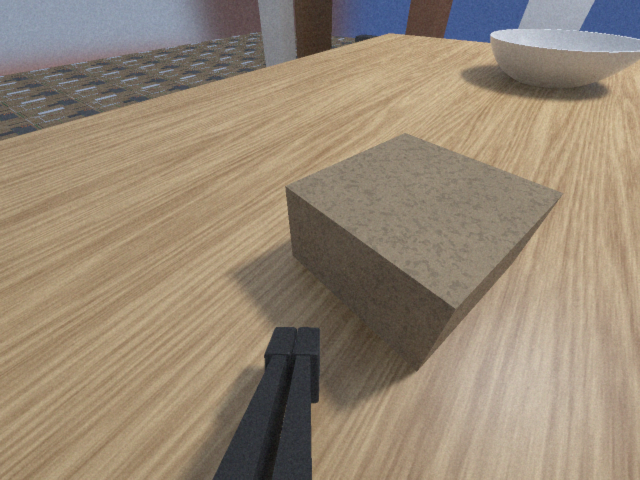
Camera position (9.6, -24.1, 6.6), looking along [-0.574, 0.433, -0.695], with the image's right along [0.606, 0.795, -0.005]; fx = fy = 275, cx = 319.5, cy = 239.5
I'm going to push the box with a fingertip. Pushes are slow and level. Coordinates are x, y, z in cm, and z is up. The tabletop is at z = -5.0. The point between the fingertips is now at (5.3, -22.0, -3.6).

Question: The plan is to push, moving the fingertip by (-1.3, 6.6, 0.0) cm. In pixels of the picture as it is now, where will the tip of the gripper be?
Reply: (390, 251)

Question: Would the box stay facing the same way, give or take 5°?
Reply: Yes

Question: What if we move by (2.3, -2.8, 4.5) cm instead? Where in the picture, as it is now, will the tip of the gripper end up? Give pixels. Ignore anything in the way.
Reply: (220, 432)

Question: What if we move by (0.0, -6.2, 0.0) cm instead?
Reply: (115, 478)

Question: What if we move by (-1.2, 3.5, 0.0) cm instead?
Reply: (344, 283)
